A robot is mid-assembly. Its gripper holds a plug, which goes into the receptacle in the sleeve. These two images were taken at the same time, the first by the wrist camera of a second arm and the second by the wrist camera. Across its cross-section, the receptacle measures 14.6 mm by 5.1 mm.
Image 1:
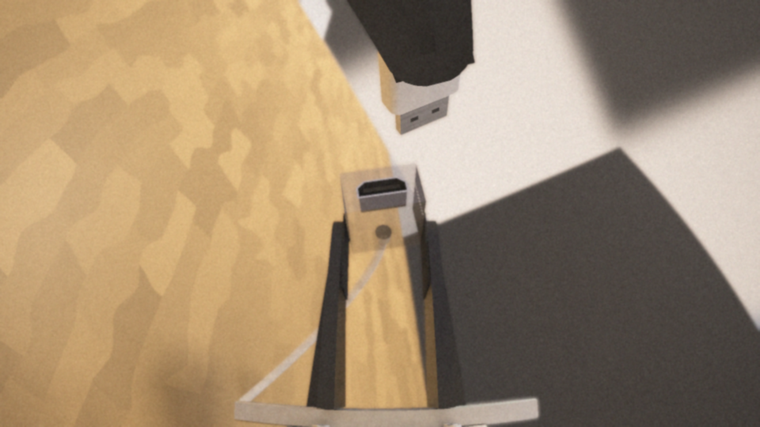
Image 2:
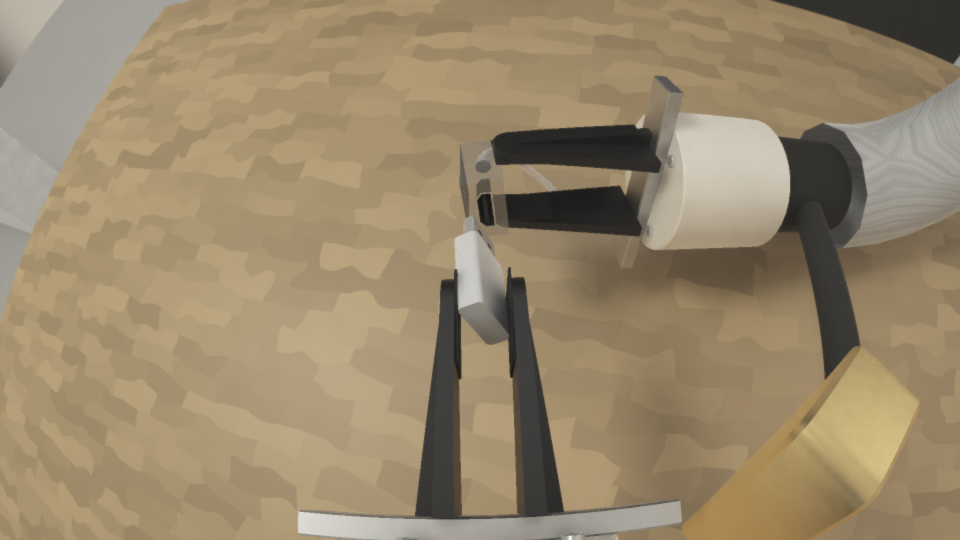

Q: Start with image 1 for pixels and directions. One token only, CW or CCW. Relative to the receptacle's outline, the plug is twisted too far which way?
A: CCW
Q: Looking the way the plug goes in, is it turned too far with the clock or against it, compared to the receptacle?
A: Against it
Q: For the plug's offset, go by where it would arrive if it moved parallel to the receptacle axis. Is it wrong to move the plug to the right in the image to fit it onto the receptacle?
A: Yes
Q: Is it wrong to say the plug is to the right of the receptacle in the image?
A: No
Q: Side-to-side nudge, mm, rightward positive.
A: -10 mm
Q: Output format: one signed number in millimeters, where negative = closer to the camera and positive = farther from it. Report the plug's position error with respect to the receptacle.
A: 4
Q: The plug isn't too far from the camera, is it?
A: Yes, it is.
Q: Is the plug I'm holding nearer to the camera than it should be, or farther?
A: It's farther than it should be.
